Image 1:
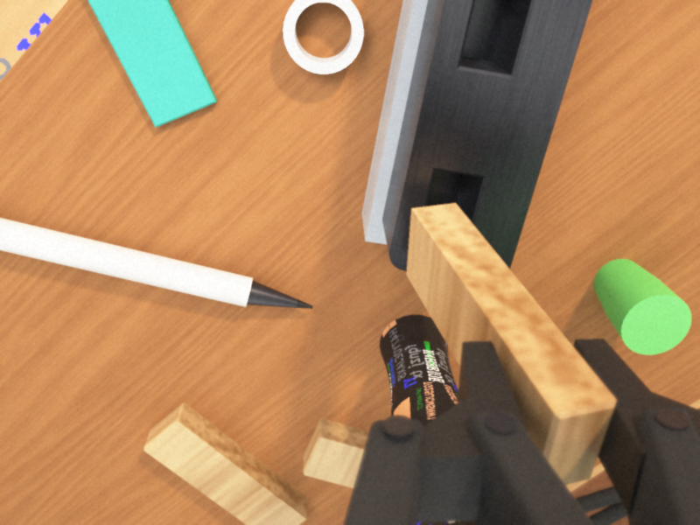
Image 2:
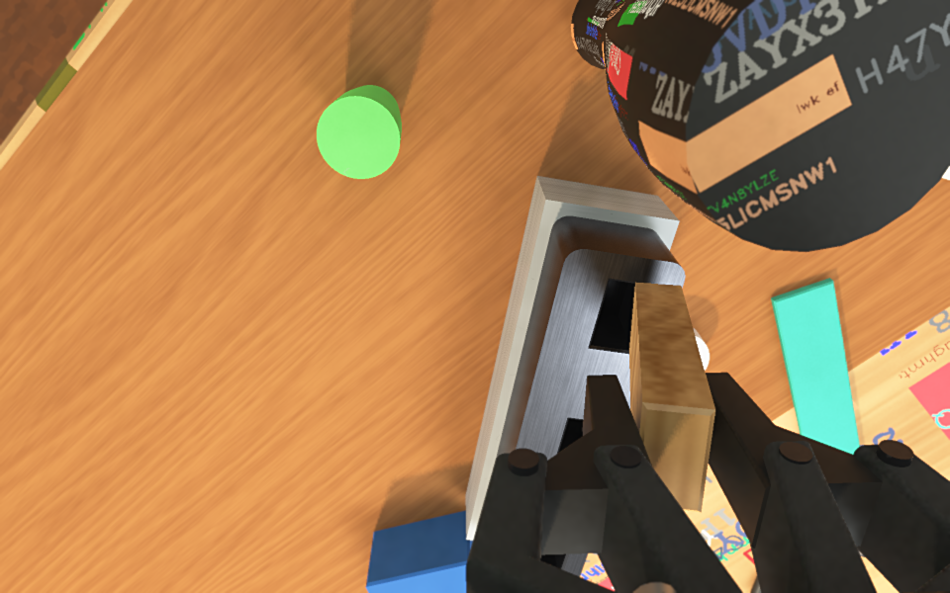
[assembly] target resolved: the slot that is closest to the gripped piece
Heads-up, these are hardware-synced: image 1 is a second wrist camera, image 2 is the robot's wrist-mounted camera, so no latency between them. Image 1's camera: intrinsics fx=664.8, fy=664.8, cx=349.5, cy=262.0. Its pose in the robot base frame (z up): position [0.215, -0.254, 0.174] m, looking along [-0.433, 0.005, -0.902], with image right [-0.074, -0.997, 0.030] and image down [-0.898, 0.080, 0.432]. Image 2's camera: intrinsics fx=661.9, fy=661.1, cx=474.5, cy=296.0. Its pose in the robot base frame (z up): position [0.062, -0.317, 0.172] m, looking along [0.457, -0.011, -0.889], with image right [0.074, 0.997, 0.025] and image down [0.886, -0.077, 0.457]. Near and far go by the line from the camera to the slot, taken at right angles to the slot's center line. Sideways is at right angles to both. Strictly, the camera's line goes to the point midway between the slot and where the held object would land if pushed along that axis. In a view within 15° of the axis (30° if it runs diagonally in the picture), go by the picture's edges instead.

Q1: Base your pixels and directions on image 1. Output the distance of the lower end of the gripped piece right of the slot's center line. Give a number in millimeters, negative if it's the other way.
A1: -7.1
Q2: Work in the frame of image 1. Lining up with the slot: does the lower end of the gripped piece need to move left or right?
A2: right
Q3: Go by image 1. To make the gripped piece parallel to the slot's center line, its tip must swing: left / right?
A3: right
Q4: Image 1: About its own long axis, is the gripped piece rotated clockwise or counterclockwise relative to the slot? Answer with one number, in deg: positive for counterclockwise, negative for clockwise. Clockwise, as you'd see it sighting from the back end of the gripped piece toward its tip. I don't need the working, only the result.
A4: 10
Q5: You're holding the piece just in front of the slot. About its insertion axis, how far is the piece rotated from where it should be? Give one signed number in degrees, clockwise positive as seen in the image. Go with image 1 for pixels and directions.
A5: -10°
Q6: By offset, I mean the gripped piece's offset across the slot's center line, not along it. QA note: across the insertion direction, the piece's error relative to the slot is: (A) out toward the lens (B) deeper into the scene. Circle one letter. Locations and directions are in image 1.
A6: B
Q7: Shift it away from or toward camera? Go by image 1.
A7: Toward
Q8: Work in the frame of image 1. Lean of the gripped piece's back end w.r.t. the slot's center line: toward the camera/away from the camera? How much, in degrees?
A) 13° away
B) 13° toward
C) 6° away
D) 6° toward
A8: A
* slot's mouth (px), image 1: [450, 212]
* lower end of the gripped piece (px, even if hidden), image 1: [429, 238]
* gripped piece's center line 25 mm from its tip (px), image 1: [470, 298]
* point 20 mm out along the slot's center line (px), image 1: [464, 245]
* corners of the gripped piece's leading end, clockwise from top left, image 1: [413, 209], [451, 204], [444, 265], [408, 270]
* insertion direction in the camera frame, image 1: [-0.03, -0.43, 0.90]
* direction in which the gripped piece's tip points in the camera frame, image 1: [-0.26, -0.55, 0.80]
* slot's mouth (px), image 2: [622, 317]
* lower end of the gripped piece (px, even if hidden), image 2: [654, 318]
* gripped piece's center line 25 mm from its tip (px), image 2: [659, 356]
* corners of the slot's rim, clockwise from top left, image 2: [610, 280], [655, 287], [634, 352], [591, 346]
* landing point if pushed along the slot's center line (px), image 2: [647, 305]
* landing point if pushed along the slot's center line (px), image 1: [425, 226]
